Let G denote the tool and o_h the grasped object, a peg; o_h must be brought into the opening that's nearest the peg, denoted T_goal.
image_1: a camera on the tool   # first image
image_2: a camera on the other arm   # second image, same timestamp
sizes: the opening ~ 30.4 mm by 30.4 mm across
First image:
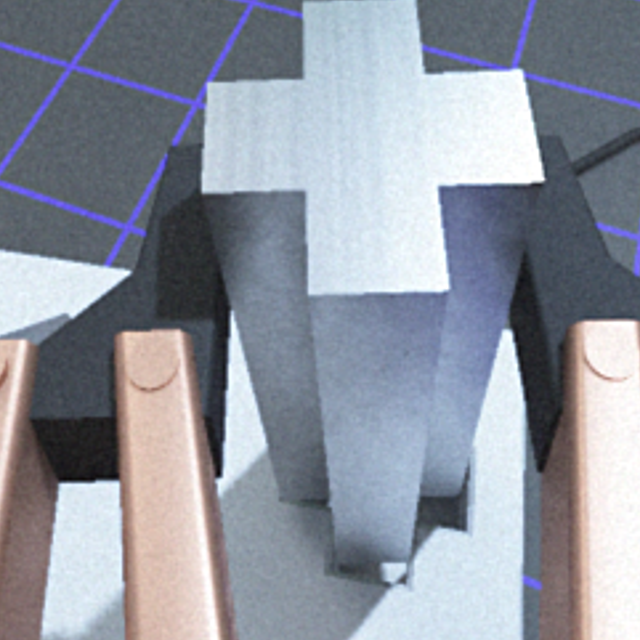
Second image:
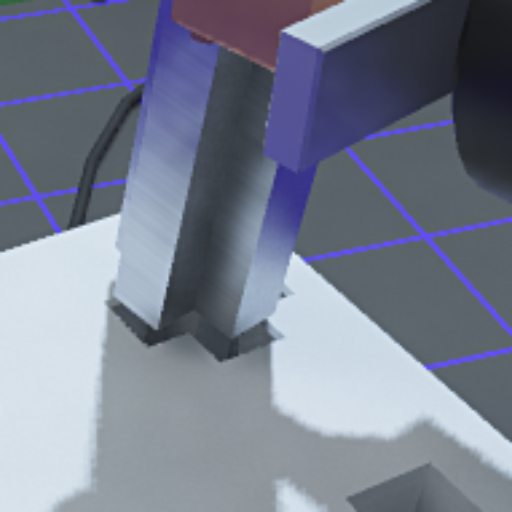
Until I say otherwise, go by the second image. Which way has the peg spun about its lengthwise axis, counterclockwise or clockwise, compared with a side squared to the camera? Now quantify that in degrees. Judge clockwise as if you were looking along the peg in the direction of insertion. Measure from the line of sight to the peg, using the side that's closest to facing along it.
Clockwise, 36°
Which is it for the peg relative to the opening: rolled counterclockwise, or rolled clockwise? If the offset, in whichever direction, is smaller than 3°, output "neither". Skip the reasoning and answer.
Counterclockwise
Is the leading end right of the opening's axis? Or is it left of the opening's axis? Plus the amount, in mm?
Left, 2 mm
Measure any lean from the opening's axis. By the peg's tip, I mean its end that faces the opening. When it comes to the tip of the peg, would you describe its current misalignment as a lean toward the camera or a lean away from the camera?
Away
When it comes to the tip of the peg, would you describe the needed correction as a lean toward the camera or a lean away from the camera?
Toward
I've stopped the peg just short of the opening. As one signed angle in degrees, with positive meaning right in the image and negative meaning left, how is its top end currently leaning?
3°
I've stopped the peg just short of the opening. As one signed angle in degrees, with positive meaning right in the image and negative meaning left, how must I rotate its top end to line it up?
-3°
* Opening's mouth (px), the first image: (379, 473)
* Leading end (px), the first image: (367, 460)
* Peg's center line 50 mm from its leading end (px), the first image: (367, 355)
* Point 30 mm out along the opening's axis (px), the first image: (383, 402)
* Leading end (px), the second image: (193, 279)
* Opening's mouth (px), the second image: (199, 297)
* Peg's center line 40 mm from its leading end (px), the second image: (235, 98)
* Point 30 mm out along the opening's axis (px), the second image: (221, 161)
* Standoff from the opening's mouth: 5 mm
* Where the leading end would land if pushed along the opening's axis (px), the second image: (189, 301)
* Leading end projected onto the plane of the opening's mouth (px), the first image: (367, 471)
